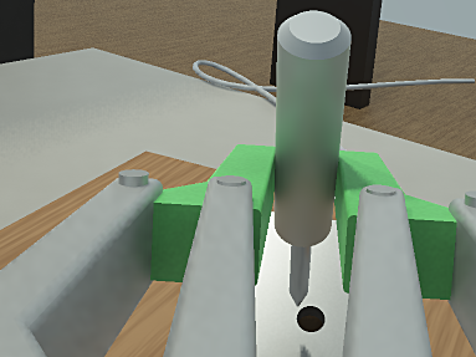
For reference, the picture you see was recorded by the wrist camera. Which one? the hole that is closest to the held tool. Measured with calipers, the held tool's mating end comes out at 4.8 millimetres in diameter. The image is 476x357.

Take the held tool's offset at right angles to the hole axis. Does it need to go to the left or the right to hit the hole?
right
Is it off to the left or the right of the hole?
left
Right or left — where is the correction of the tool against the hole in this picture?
Right
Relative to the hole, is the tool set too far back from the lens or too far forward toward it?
Too far forward toward the lens, 0.9 mm.
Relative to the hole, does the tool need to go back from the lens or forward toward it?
Back from the lens, 0.9 mm.
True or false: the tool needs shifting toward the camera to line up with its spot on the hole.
False
